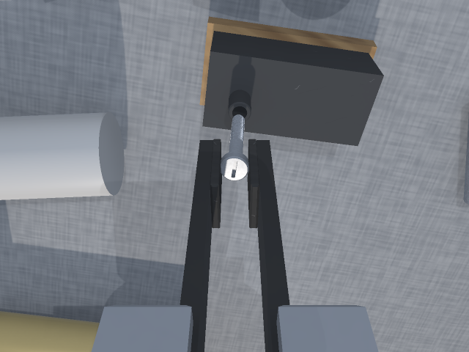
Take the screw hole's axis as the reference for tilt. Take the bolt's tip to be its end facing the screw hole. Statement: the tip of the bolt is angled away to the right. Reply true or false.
true
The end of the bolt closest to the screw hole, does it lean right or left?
It leans right.
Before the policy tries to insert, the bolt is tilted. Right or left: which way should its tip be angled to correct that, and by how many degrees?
Left, 1.8 degrees
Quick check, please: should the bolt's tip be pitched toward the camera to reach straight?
Yes
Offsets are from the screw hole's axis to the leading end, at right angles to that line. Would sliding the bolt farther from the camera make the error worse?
Yes
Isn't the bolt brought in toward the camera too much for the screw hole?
No
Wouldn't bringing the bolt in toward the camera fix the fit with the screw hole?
Yes
